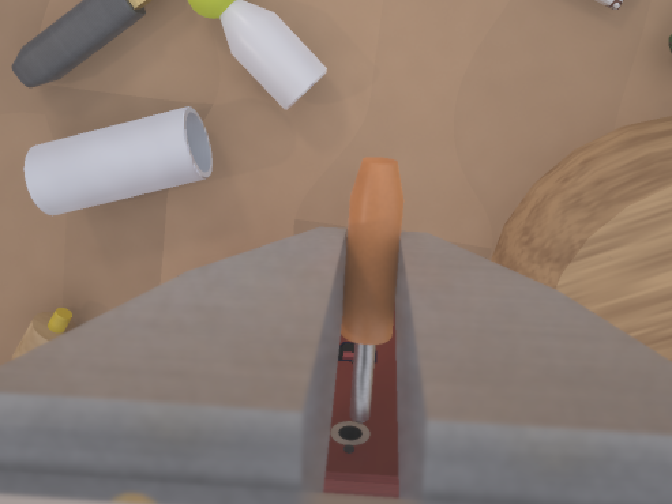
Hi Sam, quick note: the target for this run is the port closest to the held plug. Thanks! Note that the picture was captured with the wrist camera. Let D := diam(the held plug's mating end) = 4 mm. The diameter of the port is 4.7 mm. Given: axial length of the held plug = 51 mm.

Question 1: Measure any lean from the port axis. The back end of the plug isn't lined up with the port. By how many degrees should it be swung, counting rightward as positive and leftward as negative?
-2°
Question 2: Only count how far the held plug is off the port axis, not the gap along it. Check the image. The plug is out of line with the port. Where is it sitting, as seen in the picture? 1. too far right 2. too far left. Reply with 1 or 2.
1
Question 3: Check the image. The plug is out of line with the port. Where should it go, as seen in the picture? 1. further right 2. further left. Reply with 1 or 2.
2
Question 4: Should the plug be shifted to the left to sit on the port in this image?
Yes
